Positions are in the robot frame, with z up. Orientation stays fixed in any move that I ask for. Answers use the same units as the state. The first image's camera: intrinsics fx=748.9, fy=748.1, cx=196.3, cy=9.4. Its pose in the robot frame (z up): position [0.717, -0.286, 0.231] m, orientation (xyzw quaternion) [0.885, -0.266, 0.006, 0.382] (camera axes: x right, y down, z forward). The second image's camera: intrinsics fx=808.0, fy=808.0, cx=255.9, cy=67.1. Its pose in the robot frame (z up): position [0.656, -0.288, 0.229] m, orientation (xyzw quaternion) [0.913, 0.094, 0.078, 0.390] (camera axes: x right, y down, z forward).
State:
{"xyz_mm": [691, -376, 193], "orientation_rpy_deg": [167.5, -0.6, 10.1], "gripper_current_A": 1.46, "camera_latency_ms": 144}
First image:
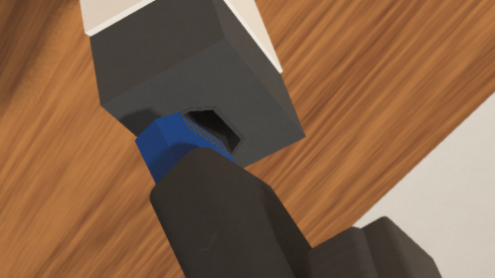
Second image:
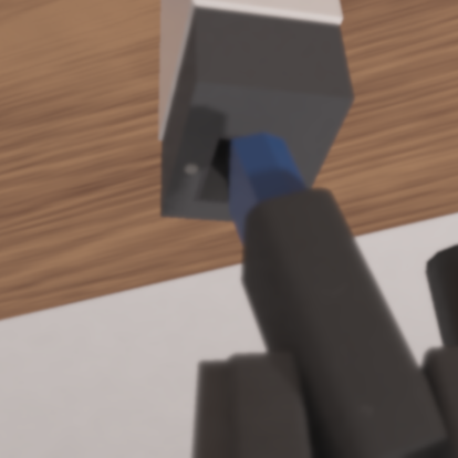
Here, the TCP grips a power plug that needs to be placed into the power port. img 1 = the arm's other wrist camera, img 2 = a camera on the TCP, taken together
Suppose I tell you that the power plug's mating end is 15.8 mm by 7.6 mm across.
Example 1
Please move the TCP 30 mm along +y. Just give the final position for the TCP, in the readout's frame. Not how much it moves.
[691, -346, 193]
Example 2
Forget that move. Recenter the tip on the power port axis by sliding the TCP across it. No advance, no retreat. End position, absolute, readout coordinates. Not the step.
[691, -389, 193]
